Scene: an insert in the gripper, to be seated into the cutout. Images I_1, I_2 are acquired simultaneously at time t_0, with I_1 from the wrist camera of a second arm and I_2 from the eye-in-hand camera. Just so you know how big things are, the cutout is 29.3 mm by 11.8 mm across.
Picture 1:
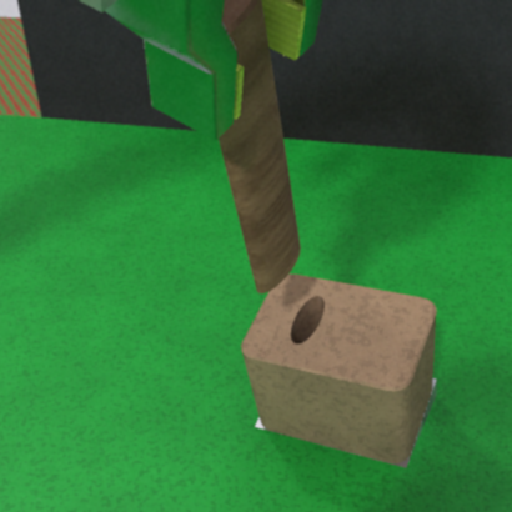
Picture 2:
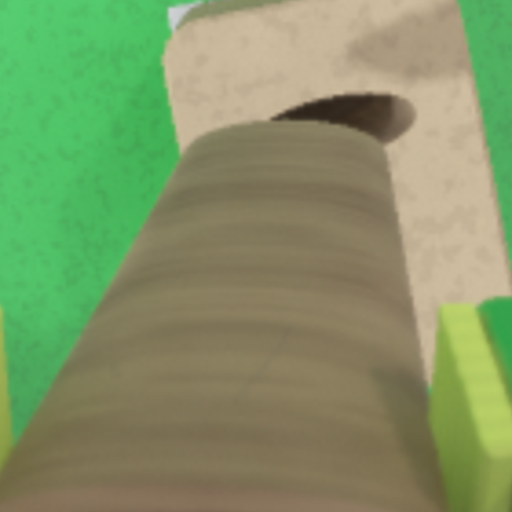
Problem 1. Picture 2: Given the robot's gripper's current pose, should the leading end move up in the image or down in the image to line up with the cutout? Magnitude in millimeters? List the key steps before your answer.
Leading end at (285, 155), cutout at (334, 129)
Gap along the axis ≈ 39.7 mm
Pushed straight in, it lands at (273, 116)
Its miss has a component of 13.4 px up in the image
Scale that way ≈ 5.57 px/mm
Offset = 13.4 / 5.57 = 2.4 mm
=> Down, 2.4 mm
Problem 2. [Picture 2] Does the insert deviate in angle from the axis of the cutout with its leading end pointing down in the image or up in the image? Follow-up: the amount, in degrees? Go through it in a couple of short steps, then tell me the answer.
Leading end at (285, 155)
50 mm back along its center line: (265, 263)
If it were straight, that would be at (311, 236)
The difference has a component of 27.1 px down in the image
At about 9.12 px/mm, that's 27.1 / 9.12 = 3.0 mm
Its back end leans asin(3.0 / 50) = 3° that way, so its leading end points up in the image
=> Up, 3 deg
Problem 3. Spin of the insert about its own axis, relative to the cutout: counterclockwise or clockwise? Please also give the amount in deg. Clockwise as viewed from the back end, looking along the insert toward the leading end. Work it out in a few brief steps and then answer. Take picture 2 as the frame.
Across its leading end, its midline runs from (196, 154) to (375, 154)
Matched to the cutout, that would run from (197, 170) to (374, 138)
So it's rolled about 11° clockwise
=> Clockwise, 11 deg
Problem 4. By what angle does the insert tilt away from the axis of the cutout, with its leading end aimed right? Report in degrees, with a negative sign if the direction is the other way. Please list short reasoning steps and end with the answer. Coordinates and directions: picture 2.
Leading end at (285, 155)
50 mm back along its center line: (265, 263)
If it were straight, that would be at (311, 236)
The difference has a component of 45.5 px left
At about 9.84 px/mm, that's 45.5 / 9.84 = 4.6 mm
Its back end leans asin(4.6 / 50) = 5° that way, so its leading end points right
=> +5
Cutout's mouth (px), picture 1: (307, 319)
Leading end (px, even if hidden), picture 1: (279, 269)
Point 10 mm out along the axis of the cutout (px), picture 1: (305, 304)
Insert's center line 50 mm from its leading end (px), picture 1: (260, 176)
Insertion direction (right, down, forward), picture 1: [0.17, 0.60, 0.78]
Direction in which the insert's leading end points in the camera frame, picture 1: [0.17, 0.51, 0.84]
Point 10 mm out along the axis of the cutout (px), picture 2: (339, 137)
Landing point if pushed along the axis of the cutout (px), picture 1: (290, 333)
